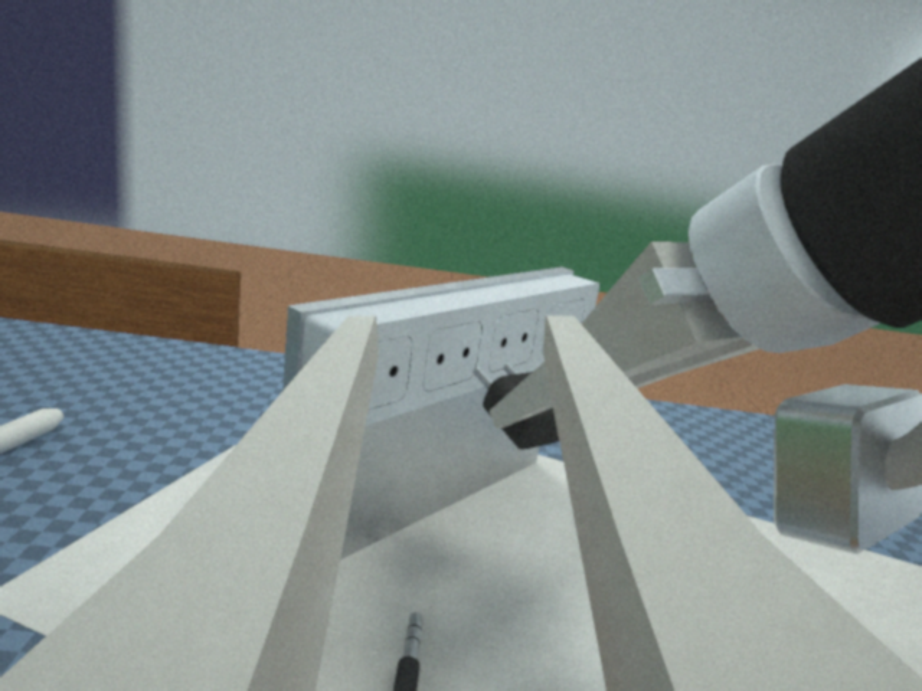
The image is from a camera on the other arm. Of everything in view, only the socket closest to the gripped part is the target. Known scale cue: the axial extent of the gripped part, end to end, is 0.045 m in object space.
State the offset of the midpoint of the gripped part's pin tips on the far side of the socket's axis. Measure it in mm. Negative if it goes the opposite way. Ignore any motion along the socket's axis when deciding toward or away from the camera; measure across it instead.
0
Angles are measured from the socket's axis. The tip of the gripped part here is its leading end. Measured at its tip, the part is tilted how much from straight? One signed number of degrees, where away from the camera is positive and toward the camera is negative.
+3°
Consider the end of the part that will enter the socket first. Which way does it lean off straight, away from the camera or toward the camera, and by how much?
Away from the camera, 3°
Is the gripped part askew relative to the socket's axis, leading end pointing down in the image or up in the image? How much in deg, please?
up, 20°
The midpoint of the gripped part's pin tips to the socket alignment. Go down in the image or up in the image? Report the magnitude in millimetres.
down, 2 mm
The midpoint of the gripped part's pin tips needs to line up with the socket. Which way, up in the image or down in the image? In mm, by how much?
down, 2 mm
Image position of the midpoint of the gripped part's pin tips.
(491, 367)
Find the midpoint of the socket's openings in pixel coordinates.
(453, 355)
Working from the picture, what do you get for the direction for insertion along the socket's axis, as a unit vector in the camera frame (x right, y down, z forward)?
[-0.75, -0.31, 0.59]
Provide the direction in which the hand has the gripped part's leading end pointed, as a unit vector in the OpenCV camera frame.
[-0.54, -0.60, 0.60]
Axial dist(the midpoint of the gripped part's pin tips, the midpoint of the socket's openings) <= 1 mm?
no
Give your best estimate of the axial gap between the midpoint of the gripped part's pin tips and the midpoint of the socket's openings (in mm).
23 mm
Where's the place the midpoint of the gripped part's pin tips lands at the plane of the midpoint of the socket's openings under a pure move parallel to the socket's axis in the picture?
(455, 352)
